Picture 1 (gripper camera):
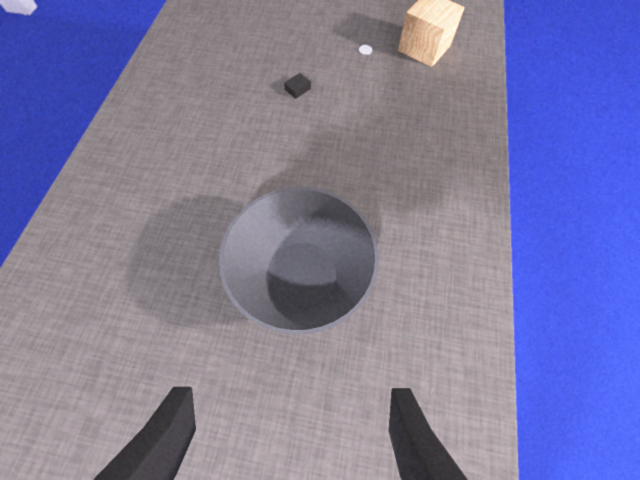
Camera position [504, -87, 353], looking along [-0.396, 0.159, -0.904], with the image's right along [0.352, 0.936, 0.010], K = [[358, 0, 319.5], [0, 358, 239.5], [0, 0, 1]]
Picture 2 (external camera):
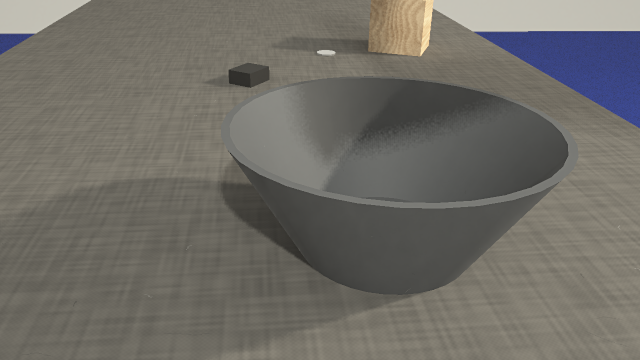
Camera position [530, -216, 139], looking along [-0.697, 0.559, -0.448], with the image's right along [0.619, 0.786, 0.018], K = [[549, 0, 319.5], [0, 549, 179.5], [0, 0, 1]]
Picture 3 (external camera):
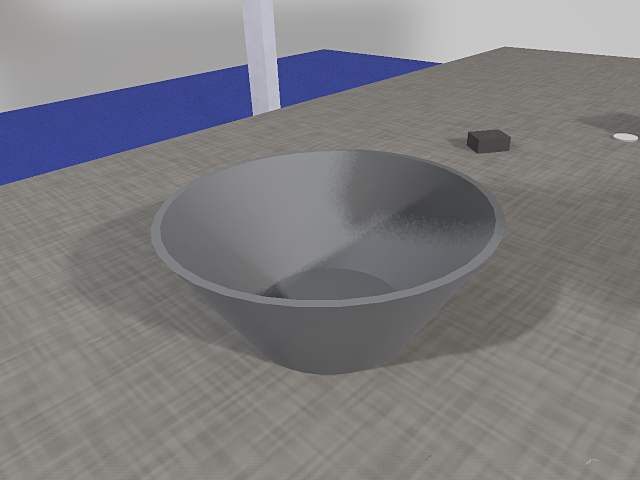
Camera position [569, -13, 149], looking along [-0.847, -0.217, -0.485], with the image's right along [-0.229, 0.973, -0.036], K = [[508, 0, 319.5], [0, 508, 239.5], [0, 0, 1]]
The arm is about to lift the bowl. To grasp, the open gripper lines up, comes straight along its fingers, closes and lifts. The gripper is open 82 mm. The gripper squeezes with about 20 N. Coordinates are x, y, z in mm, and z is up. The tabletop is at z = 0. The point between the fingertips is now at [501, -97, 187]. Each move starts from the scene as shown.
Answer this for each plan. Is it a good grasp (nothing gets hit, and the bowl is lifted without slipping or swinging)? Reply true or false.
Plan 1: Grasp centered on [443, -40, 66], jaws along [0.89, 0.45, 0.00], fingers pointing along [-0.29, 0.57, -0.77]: false
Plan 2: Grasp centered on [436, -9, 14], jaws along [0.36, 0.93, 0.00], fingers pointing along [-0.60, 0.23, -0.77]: false
